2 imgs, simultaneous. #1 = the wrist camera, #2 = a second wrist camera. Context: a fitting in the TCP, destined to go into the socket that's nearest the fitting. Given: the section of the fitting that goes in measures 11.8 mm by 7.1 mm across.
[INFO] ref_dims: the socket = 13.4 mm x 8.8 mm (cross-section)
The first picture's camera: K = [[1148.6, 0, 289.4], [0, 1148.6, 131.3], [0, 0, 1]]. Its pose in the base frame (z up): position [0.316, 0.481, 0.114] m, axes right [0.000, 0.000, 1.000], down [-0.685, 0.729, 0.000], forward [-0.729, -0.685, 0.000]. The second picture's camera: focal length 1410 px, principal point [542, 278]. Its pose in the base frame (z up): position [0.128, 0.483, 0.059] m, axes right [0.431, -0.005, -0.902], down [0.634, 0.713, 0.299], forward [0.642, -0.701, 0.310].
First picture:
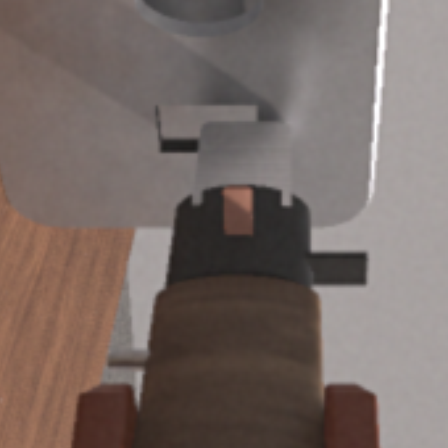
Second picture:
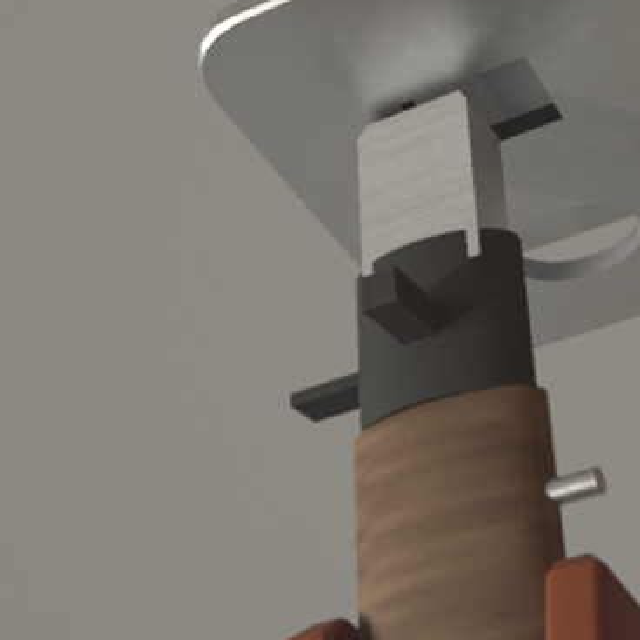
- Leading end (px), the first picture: [247, 140]
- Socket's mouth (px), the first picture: [207, 129]
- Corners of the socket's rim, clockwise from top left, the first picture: [154, 105], [256, 105], [258, 152], [160, 152]
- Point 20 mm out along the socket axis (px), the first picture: [198, 242]
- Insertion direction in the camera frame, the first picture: [0.00, -0.69, 0.73]
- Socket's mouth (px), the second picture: [482, 111]
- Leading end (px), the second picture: [427, 125]
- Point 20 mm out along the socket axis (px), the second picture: [480, 263]
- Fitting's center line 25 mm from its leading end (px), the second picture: [443, 347]
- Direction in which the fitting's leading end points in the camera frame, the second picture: [-0.10, -0.84, 0.53]
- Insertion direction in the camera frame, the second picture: [-0.02, -0.75, 0.66]
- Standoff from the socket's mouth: 0.7 mm
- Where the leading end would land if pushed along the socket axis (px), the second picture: [428, 120]
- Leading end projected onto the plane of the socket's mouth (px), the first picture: [247, 136]
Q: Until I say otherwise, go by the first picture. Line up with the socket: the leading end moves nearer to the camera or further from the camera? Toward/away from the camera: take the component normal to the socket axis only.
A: Nearer
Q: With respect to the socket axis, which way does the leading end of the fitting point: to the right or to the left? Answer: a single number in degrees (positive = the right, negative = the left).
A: 1
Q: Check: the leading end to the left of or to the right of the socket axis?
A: Right
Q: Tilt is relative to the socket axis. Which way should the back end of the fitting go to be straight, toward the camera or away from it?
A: Away from the camera, by 10°.
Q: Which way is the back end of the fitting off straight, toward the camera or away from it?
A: Toward the camera, by 10°.
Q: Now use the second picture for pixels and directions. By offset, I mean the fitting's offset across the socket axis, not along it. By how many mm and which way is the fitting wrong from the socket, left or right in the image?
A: 5.3 mm left
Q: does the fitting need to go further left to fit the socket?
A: no
